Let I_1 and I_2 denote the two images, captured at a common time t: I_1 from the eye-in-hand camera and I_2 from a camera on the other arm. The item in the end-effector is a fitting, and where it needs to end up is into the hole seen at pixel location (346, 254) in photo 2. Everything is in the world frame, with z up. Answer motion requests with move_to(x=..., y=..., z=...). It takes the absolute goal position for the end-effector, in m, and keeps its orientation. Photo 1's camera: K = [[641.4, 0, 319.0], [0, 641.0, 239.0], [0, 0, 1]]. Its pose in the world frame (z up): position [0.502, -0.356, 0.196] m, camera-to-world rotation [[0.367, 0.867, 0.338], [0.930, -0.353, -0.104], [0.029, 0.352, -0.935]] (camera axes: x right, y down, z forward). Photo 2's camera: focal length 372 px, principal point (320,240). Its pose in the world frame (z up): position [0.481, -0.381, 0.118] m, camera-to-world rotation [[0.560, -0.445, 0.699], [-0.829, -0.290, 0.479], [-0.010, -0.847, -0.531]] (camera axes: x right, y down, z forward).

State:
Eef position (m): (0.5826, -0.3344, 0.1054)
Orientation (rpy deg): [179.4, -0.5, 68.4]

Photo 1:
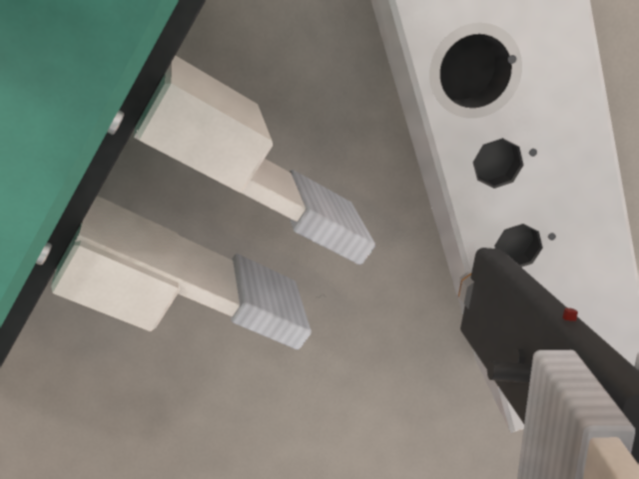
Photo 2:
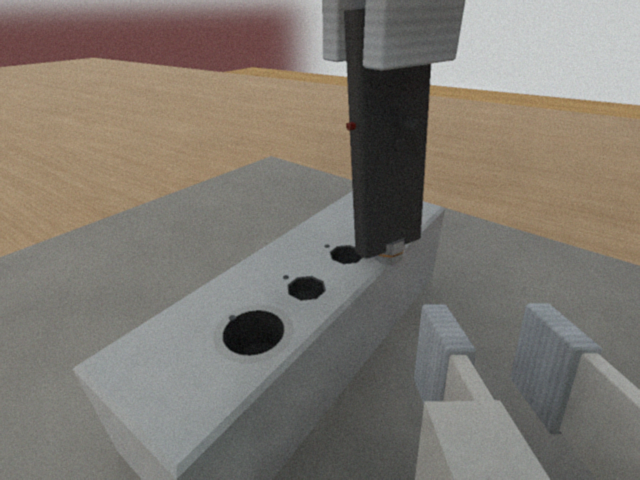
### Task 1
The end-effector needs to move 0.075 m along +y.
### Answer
move_to(x=0.5826, y=-0.2594, z=0.1054)
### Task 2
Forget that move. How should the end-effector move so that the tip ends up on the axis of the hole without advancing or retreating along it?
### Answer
move_to(x=0.5768, y=-0.3205, z=0.1054)
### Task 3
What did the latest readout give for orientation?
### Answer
[179.4, -0.5, 68.4]
